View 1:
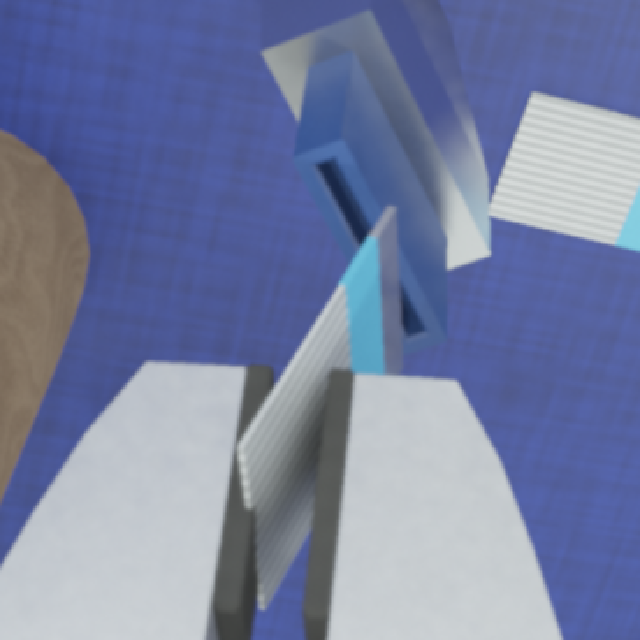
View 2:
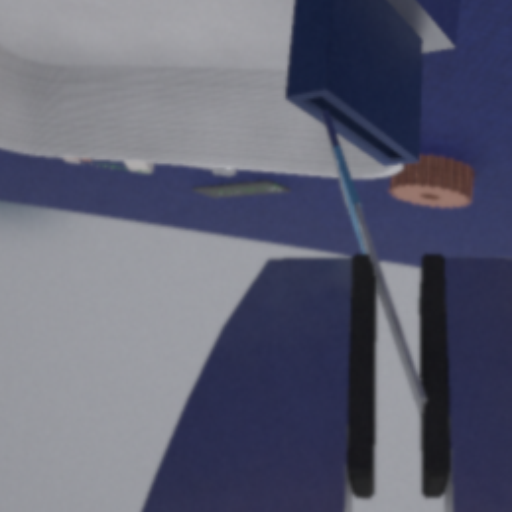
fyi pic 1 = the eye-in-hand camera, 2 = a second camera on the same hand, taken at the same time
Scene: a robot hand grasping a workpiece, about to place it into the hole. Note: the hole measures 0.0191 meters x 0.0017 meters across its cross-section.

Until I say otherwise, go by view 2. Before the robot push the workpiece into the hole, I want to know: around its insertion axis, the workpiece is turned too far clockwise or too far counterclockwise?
Too far clockwise
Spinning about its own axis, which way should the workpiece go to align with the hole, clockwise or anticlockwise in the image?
It should go anticlockwise.
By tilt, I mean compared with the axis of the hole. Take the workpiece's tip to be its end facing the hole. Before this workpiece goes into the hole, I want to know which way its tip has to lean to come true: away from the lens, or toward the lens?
Toward the lens
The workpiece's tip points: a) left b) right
a
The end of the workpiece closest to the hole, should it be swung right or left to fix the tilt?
It should be swung right.
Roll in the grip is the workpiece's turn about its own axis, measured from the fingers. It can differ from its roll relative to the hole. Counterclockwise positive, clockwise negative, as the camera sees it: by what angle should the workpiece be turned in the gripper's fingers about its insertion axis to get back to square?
-3°
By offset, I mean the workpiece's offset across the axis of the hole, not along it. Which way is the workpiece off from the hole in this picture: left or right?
left
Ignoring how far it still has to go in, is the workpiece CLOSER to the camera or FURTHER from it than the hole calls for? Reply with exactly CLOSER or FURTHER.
CLOSER
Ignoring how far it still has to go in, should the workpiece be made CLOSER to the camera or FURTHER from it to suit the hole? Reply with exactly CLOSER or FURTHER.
FURTHER
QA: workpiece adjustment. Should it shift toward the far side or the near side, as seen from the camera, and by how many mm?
Far side, 1.4 mm
